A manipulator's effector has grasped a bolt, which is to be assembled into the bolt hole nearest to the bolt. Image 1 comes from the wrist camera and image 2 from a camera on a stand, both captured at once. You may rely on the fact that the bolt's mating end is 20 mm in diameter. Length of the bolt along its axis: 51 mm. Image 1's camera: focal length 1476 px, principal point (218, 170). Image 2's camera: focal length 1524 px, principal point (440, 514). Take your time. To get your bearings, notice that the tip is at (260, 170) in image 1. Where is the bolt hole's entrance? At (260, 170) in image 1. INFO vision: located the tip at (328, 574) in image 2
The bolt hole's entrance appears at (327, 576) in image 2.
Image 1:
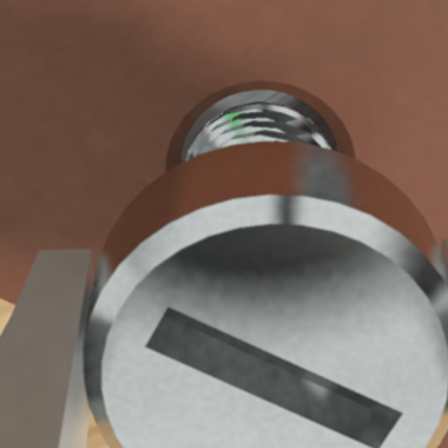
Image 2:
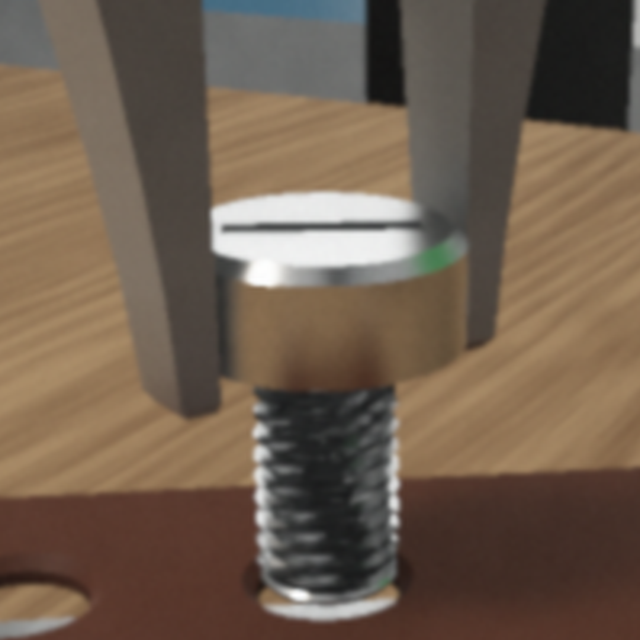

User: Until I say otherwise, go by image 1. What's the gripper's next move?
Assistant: It's lined up and straight, so guide it straight in.
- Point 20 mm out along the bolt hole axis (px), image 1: (266, 240)
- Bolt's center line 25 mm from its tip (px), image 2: (325, 413)
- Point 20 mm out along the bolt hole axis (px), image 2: (324, 448)
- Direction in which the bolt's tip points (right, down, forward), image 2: [-0.02, 0.90, 0.44]
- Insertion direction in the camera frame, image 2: [0.00, 0.90, 0.44]
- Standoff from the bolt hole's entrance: 0.3 mm
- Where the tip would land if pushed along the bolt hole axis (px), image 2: (328, 576)
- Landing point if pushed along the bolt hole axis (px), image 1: (260, 169)
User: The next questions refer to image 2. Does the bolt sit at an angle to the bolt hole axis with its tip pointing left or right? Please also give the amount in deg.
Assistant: 1 degree left
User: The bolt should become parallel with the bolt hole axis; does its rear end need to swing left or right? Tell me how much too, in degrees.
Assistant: 1 degree left
